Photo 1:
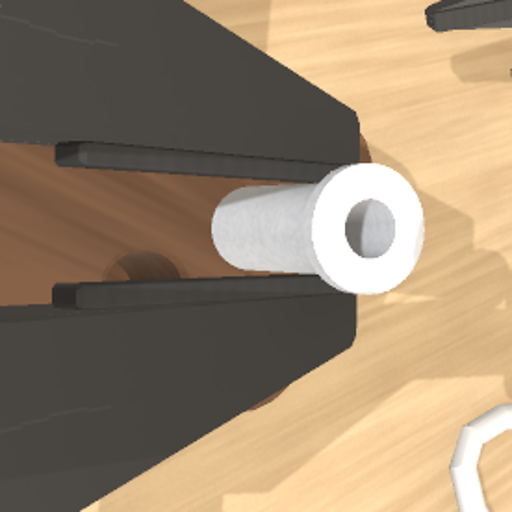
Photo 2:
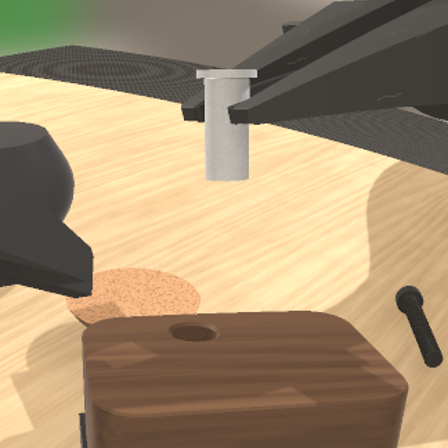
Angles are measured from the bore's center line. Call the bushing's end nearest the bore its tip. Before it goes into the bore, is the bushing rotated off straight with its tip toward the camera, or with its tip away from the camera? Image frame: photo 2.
It's rotated with its tip toward the camera.
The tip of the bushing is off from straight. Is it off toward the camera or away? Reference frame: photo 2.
toward
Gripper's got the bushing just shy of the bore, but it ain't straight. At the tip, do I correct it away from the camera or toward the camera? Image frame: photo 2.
Away
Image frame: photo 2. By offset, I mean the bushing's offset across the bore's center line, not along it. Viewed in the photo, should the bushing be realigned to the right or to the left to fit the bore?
Left
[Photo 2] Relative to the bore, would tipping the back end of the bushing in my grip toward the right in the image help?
Yes
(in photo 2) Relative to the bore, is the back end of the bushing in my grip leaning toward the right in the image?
No
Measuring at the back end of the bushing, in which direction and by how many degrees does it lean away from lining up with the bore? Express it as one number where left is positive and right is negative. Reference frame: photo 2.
+4°
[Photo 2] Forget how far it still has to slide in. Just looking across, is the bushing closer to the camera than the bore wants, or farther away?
closer
